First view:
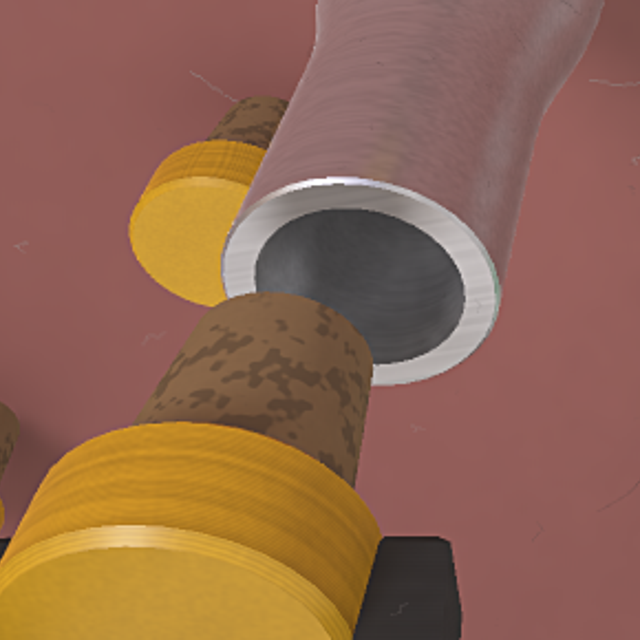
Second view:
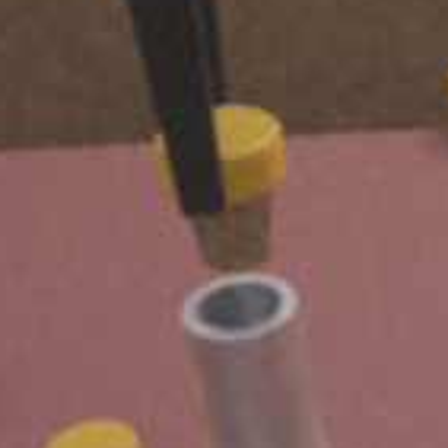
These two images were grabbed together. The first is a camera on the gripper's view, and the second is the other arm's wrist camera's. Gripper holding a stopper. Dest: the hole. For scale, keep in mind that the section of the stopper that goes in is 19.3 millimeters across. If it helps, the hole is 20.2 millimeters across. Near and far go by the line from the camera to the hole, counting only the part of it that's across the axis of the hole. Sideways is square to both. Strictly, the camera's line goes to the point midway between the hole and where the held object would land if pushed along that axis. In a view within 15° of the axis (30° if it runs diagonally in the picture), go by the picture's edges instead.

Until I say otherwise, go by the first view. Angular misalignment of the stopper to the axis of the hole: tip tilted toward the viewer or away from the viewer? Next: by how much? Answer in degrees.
toward, 0.1 degrees
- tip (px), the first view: (282, 358)
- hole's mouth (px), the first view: (360, 289)
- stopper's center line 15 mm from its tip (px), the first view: (232, 489)
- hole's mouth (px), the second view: (238, 304)
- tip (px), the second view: (237, 254)
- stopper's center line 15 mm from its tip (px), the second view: (227, 195)
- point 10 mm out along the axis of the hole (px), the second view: (232, 267)
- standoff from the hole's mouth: 11 mm
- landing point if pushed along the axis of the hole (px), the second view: (244, 294)
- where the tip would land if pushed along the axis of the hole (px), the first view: (313, 280)
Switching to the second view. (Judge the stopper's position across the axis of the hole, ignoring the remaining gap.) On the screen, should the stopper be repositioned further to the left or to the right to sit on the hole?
It should be repositioned further to the left.
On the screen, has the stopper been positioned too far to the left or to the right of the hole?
It has been positioned too far to the right.
